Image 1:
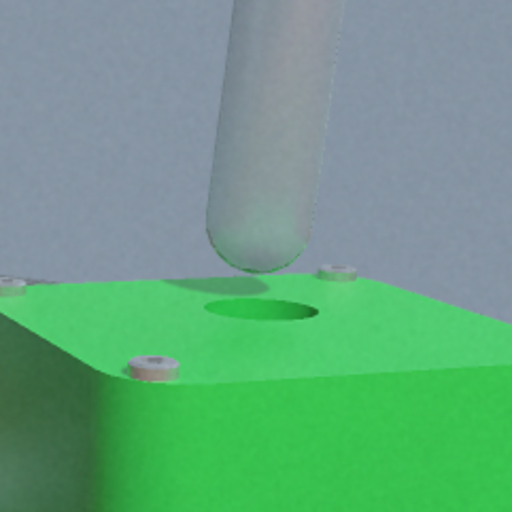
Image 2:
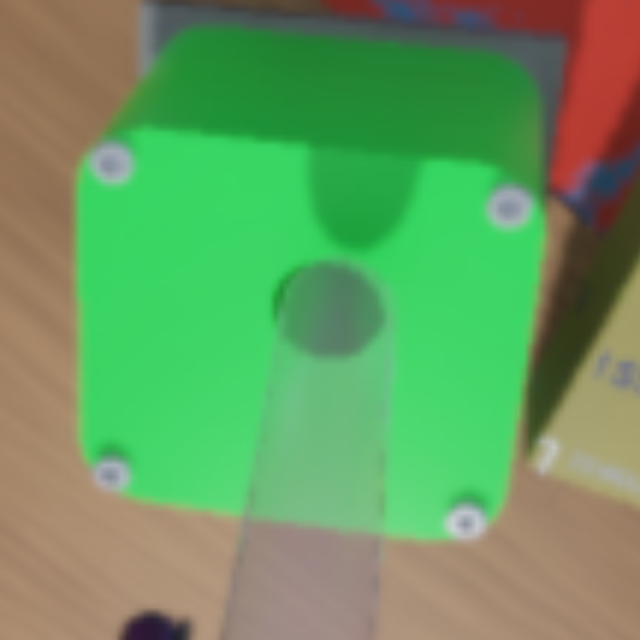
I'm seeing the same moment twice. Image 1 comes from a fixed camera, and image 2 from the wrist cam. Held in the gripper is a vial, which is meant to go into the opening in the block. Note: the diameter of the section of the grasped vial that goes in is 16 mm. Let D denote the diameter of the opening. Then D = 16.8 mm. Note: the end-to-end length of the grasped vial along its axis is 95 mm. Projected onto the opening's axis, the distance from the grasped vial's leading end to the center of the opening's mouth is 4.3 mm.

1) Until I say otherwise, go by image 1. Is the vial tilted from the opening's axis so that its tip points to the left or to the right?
left
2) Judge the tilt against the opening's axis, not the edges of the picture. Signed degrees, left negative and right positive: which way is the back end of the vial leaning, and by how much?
+6°
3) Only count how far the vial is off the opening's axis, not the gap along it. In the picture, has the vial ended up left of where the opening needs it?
Yes
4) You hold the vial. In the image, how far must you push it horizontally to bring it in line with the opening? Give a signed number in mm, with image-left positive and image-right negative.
-1.6 mm
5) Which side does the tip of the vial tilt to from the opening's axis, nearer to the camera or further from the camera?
further
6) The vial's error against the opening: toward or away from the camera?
Away
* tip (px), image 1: [251, 271]
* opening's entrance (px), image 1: [261, 309]
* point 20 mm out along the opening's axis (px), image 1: [266, 174]
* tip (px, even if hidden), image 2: [341, 283]
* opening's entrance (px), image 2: [328, 311]
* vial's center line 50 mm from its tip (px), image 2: [312, 523]
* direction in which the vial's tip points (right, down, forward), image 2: [0.13, -0.36, 0.93]
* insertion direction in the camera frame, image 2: [0.19, -0.27, 0.94]
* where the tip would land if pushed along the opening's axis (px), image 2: [345, 269]
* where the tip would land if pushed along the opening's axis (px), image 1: [250, 299]
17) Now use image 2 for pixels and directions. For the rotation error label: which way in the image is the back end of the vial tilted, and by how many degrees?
Right, 4°
